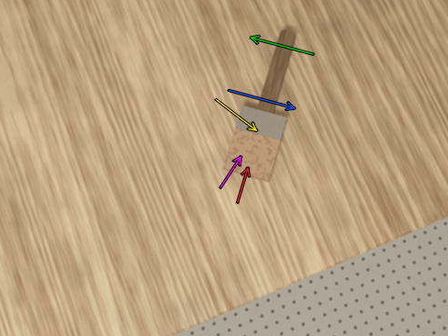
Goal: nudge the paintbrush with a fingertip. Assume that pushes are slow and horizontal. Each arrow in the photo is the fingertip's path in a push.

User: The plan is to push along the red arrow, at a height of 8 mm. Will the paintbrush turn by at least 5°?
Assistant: No
